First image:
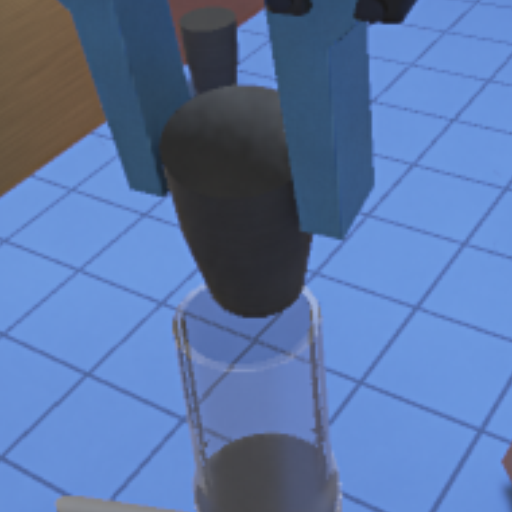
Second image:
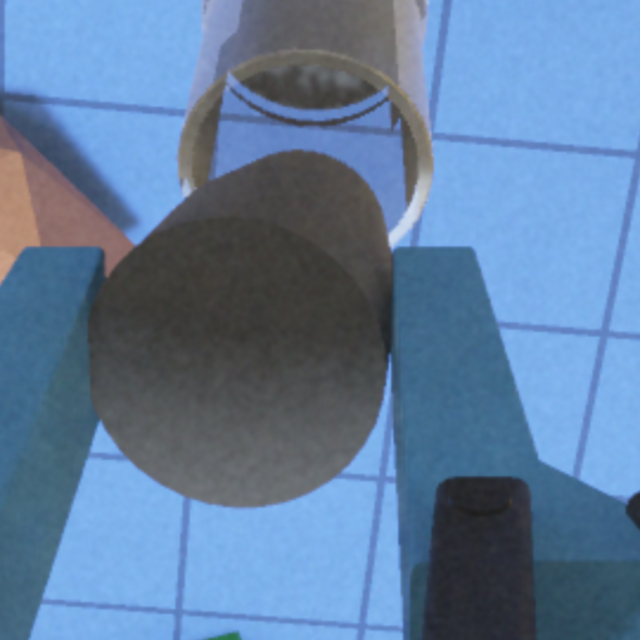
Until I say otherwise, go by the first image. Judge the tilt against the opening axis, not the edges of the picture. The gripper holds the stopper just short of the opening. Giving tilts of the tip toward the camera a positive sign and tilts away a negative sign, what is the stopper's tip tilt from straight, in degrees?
-14°
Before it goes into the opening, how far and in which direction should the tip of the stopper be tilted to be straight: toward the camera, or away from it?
14° toward the camera
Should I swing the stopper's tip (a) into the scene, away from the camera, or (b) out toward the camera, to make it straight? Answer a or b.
b
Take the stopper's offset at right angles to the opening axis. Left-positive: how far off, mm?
-3.2 mm
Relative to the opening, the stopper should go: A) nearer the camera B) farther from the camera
A
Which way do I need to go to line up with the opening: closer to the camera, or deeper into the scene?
Closer to the camera.
